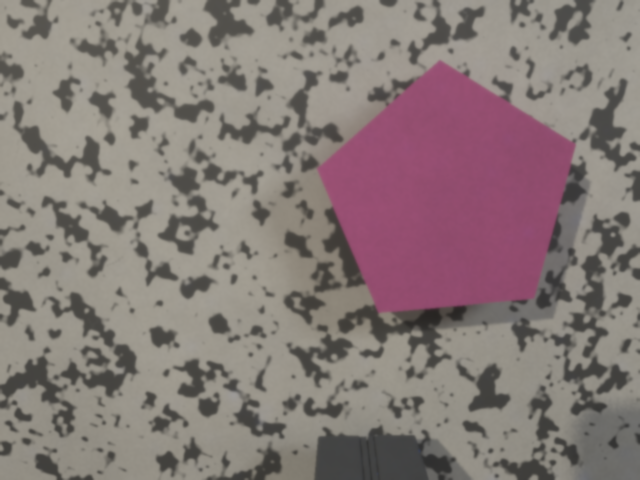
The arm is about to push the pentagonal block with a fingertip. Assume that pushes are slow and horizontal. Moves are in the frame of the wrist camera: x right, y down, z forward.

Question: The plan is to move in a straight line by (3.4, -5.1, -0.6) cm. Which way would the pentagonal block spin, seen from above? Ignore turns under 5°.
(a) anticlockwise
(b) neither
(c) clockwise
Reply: a

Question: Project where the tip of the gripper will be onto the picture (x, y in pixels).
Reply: (530, 231)

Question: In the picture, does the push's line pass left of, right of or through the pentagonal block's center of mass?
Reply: Right of it
